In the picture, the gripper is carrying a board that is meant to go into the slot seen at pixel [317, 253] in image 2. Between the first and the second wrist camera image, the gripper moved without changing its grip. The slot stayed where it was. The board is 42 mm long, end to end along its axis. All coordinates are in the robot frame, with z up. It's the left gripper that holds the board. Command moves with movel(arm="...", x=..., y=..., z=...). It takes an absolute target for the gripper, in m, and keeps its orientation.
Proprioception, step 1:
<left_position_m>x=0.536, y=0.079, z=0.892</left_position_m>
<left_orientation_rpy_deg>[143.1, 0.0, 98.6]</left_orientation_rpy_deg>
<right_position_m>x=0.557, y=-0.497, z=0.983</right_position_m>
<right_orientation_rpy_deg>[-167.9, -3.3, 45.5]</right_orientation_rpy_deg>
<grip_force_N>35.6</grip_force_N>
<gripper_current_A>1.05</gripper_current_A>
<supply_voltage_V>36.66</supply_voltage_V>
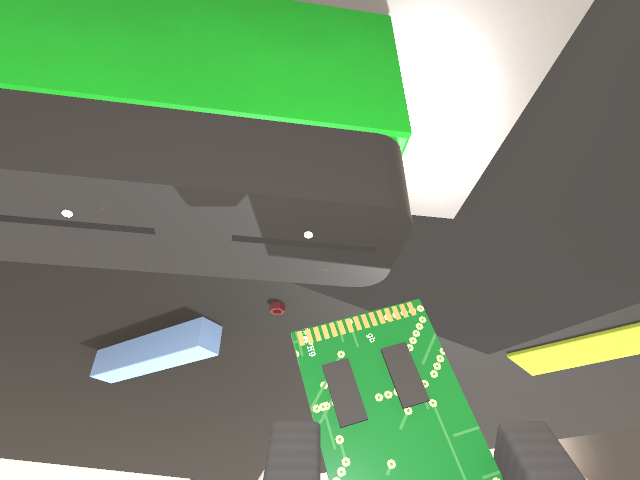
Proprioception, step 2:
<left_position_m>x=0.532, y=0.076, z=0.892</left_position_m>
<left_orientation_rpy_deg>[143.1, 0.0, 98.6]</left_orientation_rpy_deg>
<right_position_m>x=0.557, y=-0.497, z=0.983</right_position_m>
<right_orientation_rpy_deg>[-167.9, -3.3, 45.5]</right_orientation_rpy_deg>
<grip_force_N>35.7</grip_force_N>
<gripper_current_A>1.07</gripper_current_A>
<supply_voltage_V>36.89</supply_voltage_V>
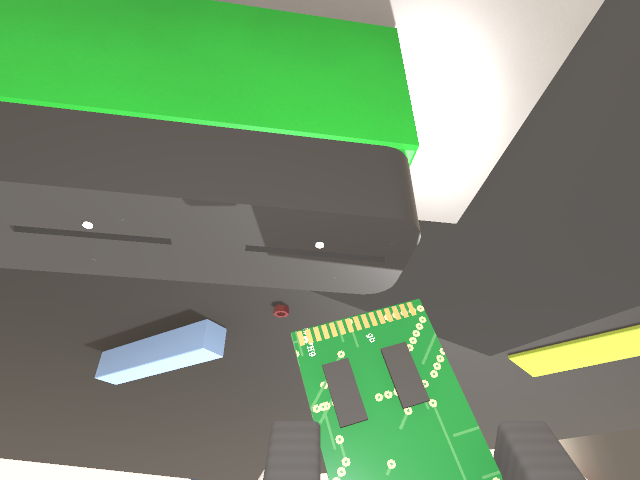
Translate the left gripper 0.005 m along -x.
movel(arm="left", x=0.527, y=0.076, z=0.892)
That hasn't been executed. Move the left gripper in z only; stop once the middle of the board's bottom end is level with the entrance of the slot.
movel(arm="left", x=0.532, y=0.076, z=0.882)
